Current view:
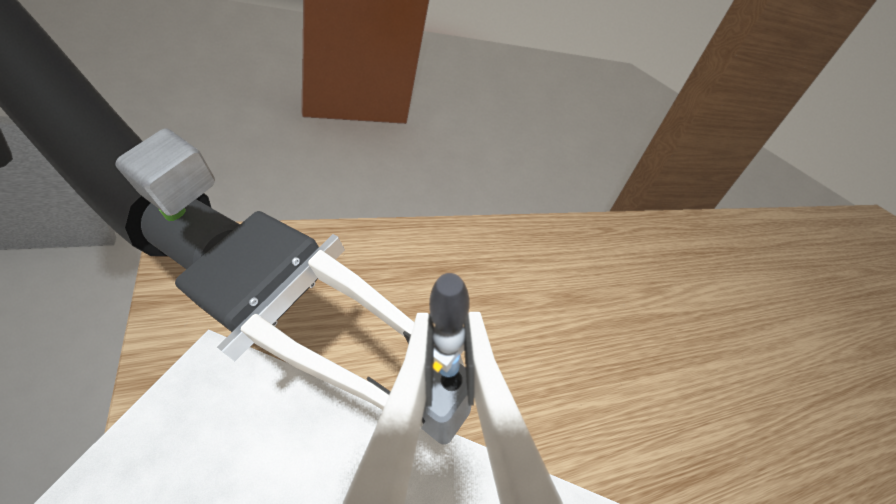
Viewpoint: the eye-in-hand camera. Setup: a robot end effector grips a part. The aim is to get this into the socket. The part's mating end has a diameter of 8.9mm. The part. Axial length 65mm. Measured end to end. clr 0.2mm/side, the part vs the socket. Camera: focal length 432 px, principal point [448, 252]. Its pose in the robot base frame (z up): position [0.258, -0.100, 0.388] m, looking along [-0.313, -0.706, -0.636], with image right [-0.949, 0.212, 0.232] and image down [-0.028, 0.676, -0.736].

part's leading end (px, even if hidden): [448, 366]
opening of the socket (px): [451, 380]
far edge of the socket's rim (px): [451, 369]
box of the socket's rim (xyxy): [441, 369, 461, 390]
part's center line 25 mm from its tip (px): [448, 341]
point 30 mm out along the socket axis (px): [451, 358]
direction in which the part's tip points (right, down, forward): [0.00, 0.58, 0.81]
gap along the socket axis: 24.5 mm
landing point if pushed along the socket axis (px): [448, 383]
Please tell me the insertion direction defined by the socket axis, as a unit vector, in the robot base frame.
[-0.29, -0.22, -0.93]
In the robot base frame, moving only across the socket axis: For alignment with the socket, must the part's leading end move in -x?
yes
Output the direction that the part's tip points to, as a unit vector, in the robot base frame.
[-0.27, -0.18, -0.95]
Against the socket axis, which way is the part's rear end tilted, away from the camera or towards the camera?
away
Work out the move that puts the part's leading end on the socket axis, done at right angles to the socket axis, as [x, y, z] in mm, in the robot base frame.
[-1.4, -1.3, 0.8]
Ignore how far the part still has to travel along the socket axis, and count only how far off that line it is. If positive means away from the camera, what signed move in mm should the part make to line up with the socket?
+1.7 mm
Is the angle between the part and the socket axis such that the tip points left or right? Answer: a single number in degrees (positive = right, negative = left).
-1
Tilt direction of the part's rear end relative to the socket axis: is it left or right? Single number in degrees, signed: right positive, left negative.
1
